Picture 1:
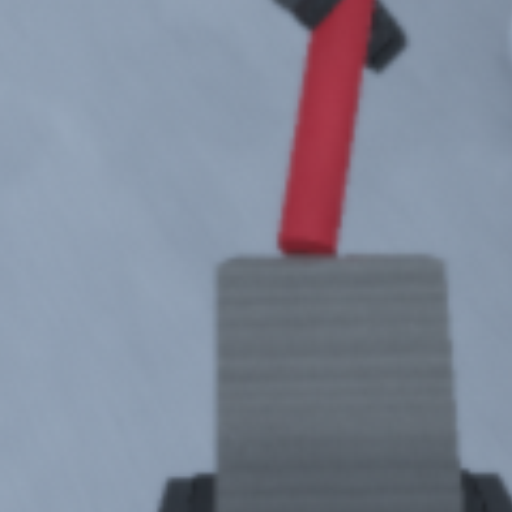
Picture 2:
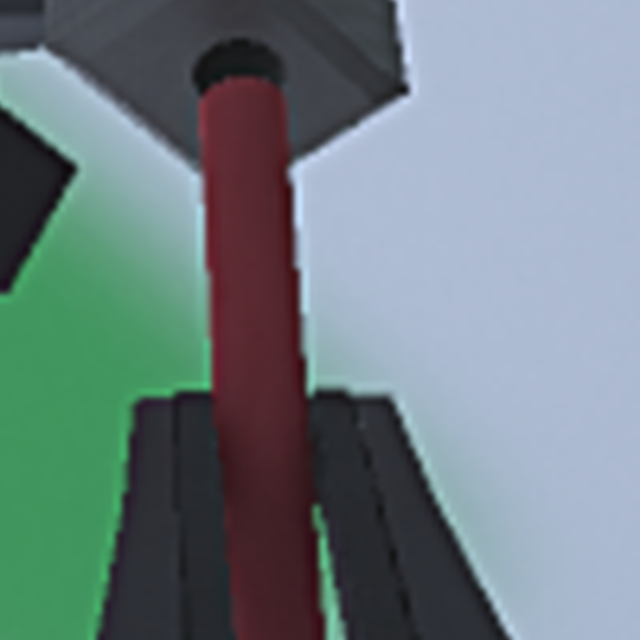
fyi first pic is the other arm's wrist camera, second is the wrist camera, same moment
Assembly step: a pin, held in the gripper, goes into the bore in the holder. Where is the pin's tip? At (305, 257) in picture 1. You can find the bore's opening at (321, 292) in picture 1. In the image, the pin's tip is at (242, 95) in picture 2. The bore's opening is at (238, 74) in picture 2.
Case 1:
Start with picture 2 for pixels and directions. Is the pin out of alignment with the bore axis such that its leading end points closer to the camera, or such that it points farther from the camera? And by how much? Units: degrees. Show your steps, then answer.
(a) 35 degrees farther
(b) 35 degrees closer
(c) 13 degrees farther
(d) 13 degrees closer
Leading end at (242, 95)
30 mm back along its center line: (268, 521)
If it were straight, that would be at (268, 459)
The difference has a component of 72.3 px farther from the camera
At about 11.07 px/mm, that's 72.3 / 11.07 = 6.5 mm
Its tail end leans asin(6.5 / 30) = 13° that way, so its leading end points closer to the camera
Final answer: d
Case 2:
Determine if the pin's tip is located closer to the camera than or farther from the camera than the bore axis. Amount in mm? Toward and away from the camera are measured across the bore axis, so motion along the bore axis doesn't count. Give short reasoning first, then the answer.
Picture 2: leading end at (242, 95), bore at (238, 74)
Picture 1: leading end at (305, 257), bore at (321, 292)
Let g be the gap along the axis, d the offset away from picture 2's camera, and s the offset to the right in picture 2
s ≈ 0.1 mm
In picture 2 it looks 1.4 mm out along the axis: 0.66 g + 0.75 d = 1.4
In picture 1 it looks -1.4 mm across the axis (right is positive): 0.83 d + 0.56 s = -1.4
Solving: g = 4.1 mm, d = -1.8 mm
Final answer: 1.8 mm closer
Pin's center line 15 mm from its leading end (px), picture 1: (327, 109)
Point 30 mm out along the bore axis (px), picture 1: (311, 17)
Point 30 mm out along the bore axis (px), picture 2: (263, 422)
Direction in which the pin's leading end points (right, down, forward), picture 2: [-0.01, -0.83, 0.55]
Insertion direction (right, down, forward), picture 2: [0.01, -0.69, 0.72]
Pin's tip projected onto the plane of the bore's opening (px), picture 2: (239, 54)
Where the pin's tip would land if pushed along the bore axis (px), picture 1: (306, 298)
